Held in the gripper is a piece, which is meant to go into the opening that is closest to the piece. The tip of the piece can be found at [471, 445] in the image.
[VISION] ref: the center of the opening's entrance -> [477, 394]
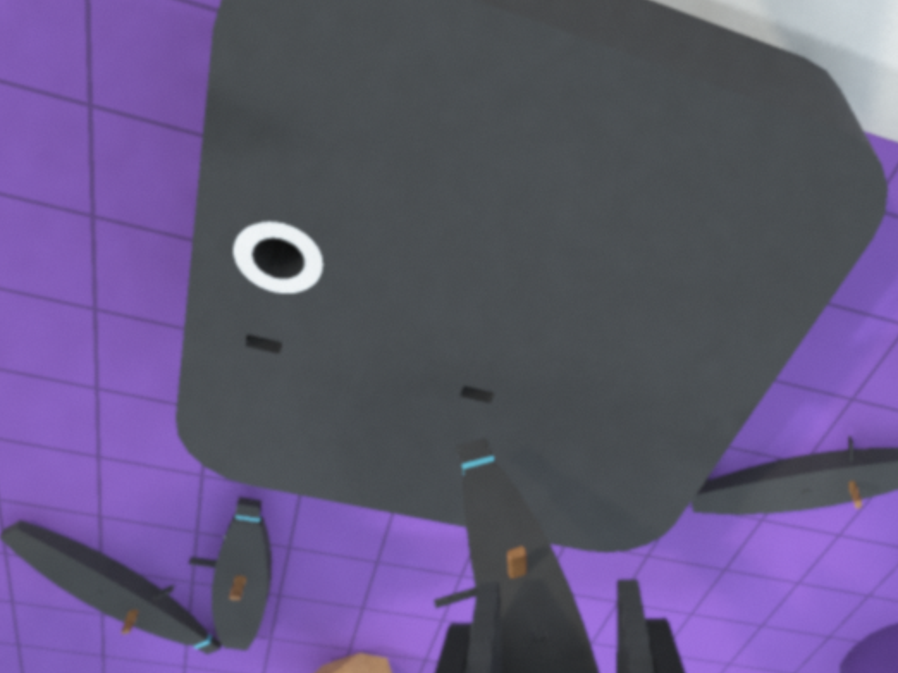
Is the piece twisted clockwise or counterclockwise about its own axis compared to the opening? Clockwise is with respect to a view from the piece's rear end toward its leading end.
counterclockwise

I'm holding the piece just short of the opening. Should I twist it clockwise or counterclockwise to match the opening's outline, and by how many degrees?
Clockwise, 19.7 degrees.

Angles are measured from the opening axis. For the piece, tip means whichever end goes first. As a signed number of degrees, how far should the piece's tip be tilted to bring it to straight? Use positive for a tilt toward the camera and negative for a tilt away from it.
-4.3°

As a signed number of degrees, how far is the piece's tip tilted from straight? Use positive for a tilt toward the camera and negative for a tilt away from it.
+4.3°

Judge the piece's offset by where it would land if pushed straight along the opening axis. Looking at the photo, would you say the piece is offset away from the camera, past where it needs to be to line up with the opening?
Yes

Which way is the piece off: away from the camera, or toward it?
away

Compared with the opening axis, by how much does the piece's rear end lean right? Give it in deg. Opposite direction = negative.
18.6
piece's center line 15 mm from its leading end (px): [506, 547]
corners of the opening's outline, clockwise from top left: [463, 385], [495, 392], [490, 403], [459, 396]
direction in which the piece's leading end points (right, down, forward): [-0.34, -0.72, 0.61]
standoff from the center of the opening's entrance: 0.0066 m
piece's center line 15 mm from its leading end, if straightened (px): [463, 545]
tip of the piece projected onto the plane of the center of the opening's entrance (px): [474, 407]
